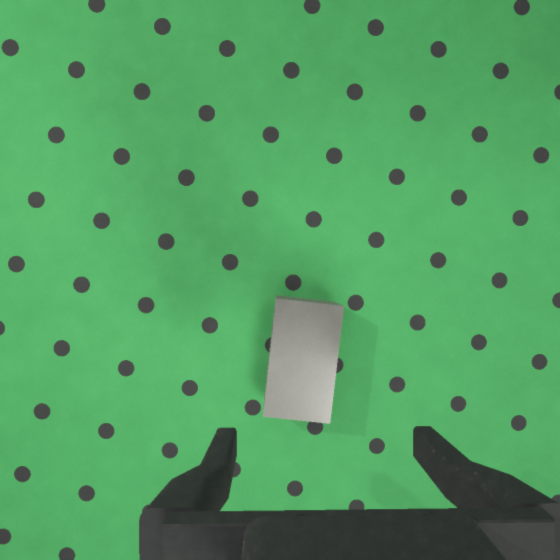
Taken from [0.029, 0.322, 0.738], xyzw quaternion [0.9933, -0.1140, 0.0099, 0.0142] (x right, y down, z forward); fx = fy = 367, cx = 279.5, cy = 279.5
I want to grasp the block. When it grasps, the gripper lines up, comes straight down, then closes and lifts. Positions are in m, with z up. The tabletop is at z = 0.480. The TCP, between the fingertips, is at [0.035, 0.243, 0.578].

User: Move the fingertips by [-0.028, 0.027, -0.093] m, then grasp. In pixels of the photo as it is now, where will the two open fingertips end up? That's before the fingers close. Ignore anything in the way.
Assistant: [201, 352] and [314, 351]

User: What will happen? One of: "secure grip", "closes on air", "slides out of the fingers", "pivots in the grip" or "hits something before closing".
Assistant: hits something before closing
